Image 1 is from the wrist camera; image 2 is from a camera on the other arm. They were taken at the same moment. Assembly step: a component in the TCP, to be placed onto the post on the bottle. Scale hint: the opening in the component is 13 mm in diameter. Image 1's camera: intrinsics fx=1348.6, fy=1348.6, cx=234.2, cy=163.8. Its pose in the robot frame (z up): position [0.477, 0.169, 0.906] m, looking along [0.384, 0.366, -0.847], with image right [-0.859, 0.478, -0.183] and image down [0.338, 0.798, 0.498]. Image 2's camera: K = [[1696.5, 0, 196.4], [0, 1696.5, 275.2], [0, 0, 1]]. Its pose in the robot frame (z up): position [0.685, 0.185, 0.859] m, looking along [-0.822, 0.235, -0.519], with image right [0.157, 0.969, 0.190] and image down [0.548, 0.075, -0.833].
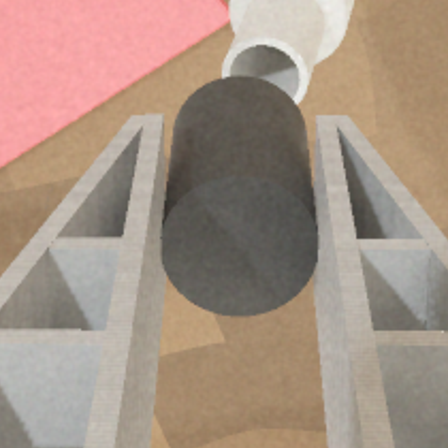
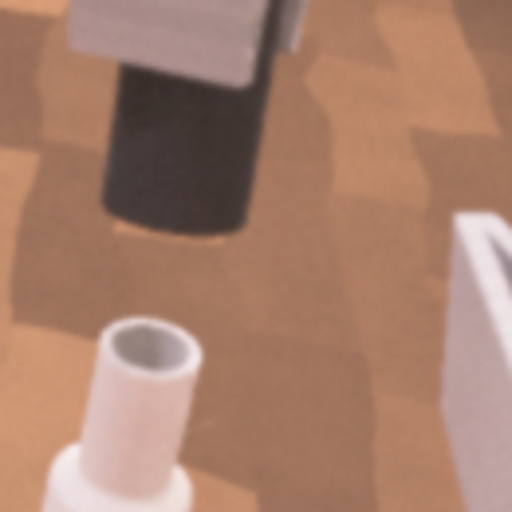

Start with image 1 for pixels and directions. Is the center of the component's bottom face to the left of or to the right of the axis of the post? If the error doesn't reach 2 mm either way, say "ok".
ok
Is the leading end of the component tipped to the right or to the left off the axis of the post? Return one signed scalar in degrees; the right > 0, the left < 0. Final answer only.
-8
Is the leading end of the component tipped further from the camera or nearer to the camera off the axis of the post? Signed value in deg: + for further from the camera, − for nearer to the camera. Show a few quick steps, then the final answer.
Leading end at (239,137)
20 mm back along its center line: (239,215)
If it were straight, that would be at (204,231)
The difference has a component of 24.3 px nearer to the camera
At about 8.04 px/mm, that's 24.3 / 8.04 = 3.0 mm
Its back end leans asin(3.0 / 20) = 9° that way, so its leading end points further from the camera
Answer: 9
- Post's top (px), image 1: (264,77)
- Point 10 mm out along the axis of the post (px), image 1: (251,114)
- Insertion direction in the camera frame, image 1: [0.18, -0.50, 0.85]
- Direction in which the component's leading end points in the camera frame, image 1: [0.00, -0.42, 0.91]
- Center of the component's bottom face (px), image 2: (173,212)
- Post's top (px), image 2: (151,347)
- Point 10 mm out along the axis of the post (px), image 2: (167,270)
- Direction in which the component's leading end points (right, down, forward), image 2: [-0.15, 0.93, 0.34]
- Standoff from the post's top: 17.0 mm
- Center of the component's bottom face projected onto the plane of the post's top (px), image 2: (145,345)
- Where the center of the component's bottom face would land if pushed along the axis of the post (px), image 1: (264,72)
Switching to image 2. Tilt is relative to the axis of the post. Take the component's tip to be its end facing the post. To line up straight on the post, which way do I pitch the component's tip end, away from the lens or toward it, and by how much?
Away from the lens, 11°
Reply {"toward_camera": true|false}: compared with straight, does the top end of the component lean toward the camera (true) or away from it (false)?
{"toward_camera": false}
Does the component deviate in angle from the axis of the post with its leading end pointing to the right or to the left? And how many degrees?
3 deg right
